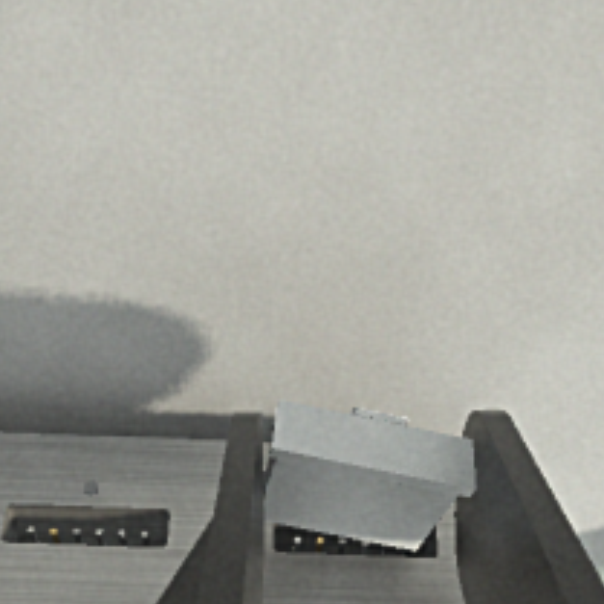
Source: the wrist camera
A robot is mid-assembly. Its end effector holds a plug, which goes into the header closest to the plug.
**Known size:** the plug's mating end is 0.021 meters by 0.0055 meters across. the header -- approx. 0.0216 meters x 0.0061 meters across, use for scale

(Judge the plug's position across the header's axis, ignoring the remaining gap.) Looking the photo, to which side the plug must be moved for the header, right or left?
Right
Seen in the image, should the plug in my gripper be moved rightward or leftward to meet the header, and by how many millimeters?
Rightward, 3 mm
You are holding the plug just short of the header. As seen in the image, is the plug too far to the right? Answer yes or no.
No
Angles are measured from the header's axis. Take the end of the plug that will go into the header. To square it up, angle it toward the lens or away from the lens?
Toward the lens
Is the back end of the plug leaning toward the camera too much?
Yes
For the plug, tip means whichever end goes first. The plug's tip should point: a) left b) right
b
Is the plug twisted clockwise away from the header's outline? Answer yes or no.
Yes
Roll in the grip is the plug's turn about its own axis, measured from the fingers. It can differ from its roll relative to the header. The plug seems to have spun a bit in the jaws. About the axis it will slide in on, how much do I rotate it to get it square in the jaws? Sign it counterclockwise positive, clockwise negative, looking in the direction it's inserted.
8°
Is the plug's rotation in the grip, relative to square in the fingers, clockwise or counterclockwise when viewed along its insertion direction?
Clockwise
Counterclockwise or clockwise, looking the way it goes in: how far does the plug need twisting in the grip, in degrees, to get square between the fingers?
counterclockwise, 8 degrees
